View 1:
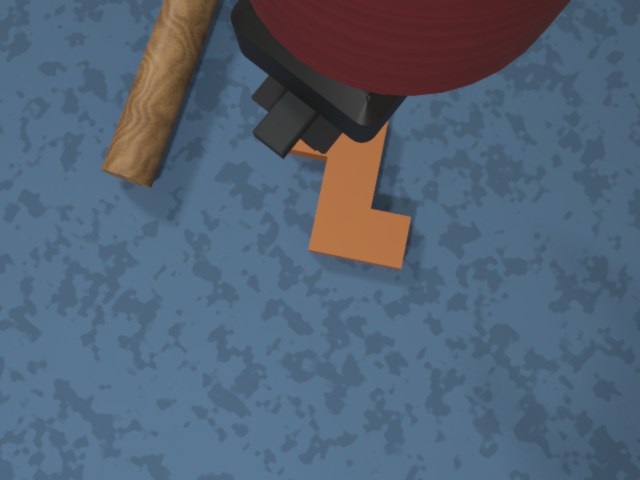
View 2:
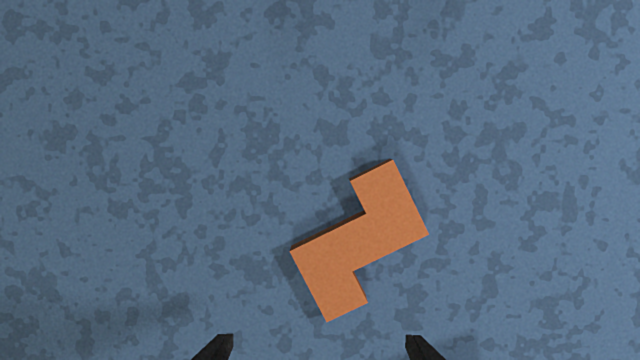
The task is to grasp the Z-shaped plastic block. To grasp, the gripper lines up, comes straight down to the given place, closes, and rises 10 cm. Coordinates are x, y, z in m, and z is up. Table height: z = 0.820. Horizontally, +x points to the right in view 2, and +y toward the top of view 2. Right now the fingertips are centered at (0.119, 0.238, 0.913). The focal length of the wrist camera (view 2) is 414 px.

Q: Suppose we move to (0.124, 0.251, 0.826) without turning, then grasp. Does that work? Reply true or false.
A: false

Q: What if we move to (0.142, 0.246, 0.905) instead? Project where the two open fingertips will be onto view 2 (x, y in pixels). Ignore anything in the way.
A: (302, 307) and (466, 308)

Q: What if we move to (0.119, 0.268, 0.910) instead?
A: (233, 251) and (405, 252)

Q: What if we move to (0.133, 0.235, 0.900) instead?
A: (278, 329) and (434, 330)
